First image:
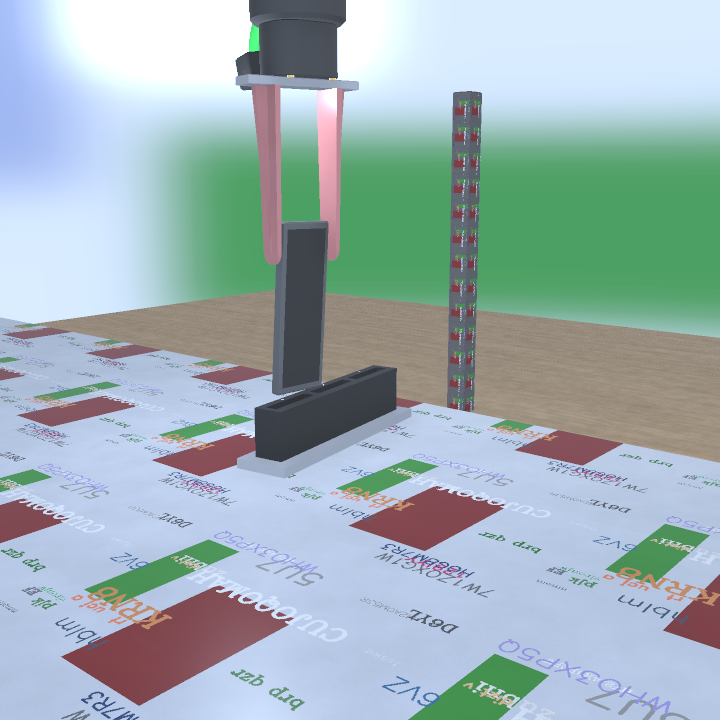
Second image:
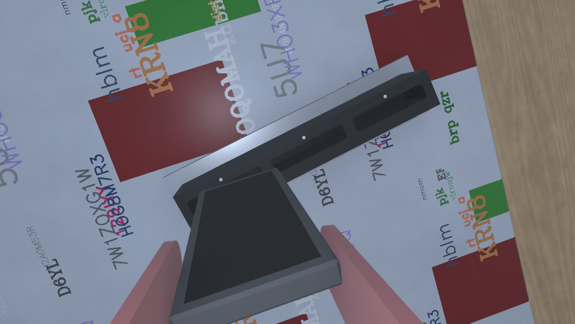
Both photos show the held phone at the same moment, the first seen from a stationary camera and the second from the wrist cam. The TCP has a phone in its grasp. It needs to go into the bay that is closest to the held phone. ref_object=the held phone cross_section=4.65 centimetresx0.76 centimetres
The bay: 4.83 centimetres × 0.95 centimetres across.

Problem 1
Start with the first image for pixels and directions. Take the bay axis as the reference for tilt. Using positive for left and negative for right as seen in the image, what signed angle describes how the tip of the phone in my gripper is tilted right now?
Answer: 3°
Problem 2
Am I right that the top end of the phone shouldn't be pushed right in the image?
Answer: Yes
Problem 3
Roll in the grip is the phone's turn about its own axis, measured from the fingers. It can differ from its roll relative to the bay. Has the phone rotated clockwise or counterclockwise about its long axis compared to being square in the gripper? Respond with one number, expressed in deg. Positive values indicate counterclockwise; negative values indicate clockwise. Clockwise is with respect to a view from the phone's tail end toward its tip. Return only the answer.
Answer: 13
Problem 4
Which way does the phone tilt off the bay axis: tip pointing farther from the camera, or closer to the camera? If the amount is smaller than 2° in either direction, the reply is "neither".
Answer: neither
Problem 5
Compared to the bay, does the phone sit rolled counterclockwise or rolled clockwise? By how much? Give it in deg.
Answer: Clockwise, 10°
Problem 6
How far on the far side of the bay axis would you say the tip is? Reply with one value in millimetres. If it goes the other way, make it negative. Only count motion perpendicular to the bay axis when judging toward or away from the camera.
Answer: 7.7
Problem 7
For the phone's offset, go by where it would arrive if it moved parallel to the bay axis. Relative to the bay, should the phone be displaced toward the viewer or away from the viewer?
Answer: Toward the viewer
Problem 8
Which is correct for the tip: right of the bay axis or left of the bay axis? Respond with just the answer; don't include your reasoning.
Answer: Right
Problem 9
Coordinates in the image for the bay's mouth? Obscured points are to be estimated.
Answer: (290, 401)
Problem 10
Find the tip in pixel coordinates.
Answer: (297, 389)
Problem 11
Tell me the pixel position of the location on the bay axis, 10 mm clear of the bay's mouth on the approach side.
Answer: (290, 388)
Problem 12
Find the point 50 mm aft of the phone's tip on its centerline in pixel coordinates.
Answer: (299, 324)
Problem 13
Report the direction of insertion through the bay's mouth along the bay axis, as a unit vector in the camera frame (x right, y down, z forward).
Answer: [0.00, 0.98, 0.21]
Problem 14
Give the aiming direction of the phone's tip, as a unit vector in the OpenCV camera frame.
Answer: [-0.05, 0.97, 0.22]
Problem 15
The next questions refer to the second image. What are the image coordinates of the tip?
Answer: (240, 185)
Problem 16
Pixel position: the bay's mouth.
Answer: (226, 190)
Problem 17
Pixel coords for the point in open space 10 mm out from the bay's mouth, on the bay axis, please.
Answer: (226, 194)
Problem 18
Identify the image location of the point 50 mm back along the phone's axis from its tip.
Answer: (244, 211)
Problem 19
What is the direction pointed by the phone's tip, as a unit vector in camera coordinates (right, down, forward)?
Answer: [-0.16, -0.18, 0.97]
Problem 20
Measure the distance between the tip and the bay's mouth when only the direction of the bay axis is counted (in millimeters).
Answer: 6.6 mm
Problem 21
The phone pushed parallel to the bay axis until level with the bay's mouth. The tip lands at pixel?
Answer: (240, 182)
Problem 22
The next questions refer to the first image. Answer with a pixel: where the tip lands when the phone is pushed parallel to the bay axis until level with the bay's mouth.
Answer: (297, 398)
